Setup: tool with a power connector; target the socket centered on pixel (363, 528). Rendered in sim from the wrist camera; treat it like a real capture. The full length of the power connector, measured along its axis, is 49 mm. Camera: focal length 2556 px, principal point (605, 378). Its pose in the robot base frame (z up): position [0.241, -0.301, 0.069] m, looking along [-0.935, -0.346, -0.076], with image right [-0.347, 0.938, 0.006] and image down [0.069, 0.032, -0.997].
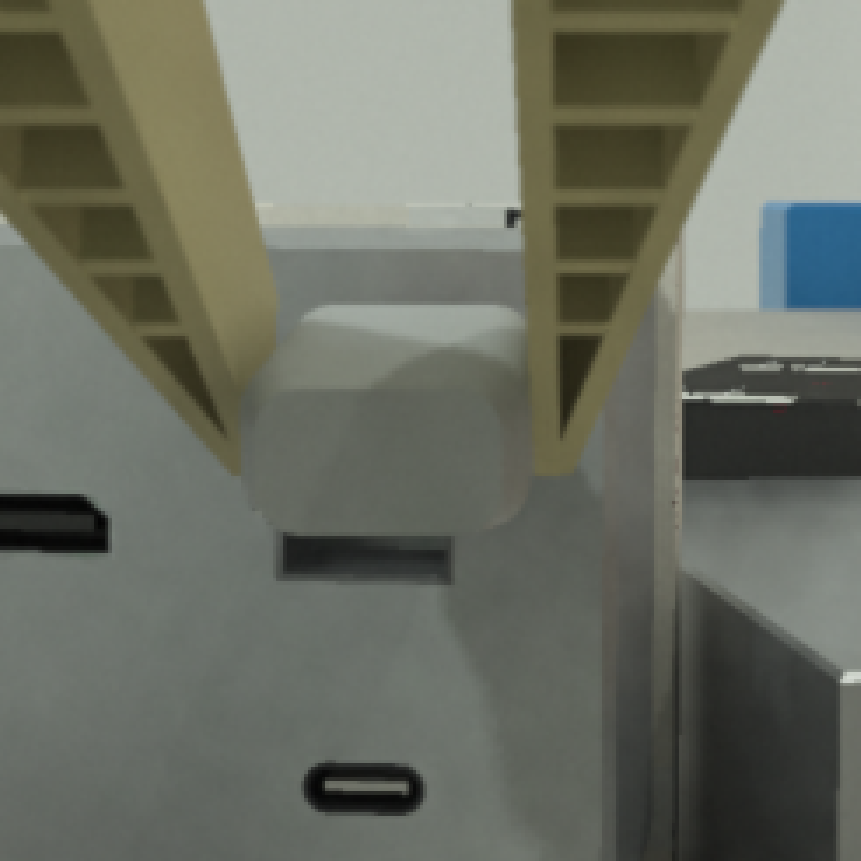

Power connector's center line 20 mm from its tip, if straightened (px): (379, 366)

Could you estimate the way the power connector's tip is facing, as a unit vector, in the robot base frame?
[-0.93, -0.36, 0.07]
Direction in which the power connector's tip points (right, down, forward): [-0.01, -0.15, 0.99]

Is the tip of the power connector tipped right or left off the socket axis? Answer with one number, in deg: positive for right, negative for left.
-6

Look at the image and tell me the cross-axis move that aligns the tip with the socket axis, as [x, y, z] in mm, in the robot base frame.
[1.3, -5.0, -14.5]

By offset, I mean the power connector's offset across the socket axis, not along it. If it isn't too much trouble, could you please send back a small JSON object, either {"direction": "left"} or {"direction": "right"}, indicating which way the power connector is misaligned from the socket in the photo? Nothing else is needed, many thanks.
{"direction": "right"}

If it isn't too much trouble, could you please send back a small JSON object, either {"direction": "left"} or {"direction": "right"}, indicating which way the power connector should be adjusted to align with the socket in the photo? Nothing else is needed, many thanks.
{"direction": "left"}

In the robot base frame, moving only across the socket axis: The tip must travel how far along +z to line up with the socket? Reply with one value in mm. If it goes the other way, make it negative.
-14
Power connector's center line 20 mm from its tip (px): (409, 387)

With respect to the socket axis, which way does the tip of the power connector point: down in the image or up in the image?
Up

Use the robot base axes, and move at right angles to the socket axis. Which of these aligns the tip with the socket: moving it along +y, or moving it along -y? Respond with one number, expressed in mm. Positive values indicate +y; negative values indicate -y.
-5
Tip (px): (426, 348)
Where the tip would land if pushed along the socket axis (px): (428, 347)

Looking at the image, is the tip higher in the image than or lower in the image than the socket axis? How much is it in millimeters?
14 mm higher
